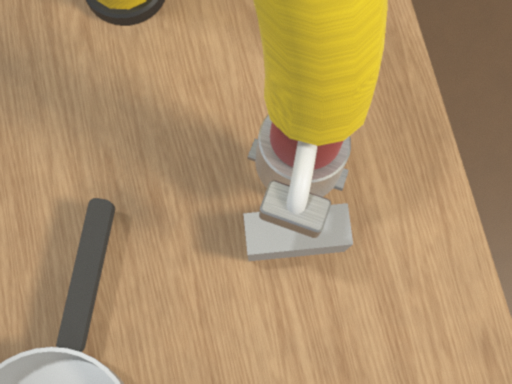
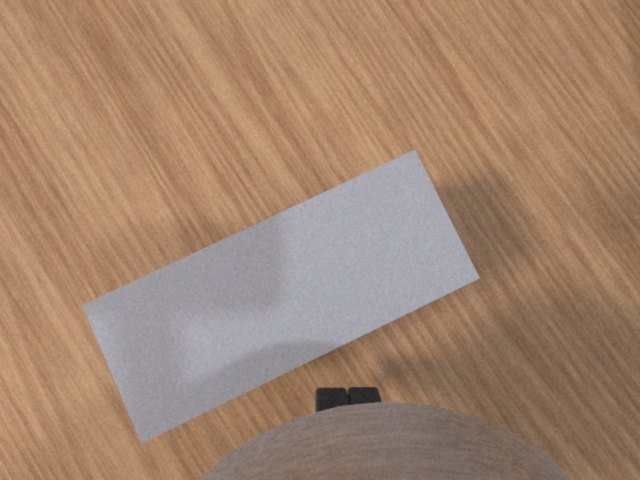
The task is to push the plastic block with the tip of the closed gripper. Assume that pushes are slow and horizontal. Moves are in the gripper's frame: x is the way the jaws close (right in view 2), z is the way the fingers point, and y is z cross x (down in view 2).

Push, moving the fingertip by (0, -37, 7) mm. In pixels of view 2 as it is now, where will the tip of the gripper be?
(347, 285)

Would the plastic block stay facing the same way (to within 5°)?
No
